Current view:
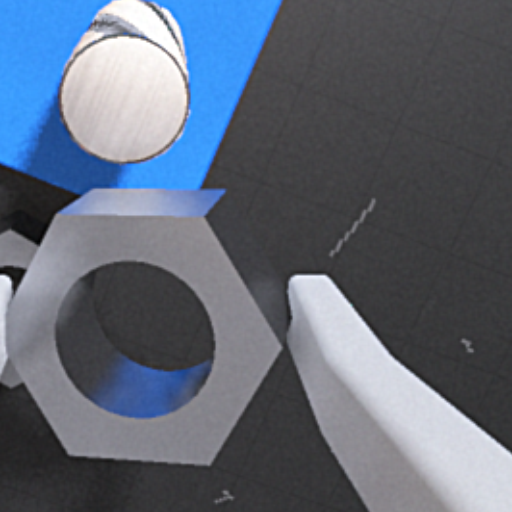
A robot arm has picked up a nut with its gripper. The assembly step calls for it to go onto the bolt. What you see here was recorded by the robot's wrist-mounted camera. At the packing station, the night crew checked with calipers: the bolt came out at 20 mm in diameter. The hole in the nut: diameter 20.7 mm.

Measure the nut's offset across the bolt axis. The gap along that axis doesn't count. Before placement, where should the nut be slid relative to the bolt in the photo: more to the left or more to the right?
It should be slid more to the left.
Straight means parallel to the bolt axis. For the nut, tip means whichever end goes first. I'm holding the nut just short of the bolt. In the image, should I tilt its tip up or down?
Up
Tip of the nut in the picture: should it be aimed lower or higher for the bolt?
higher
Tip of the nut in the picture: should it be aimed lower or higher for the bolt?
higher
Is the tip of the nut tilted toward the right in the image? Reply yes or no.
yes
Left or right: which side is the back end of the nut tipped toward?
Left
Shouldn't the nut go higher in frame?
Yes
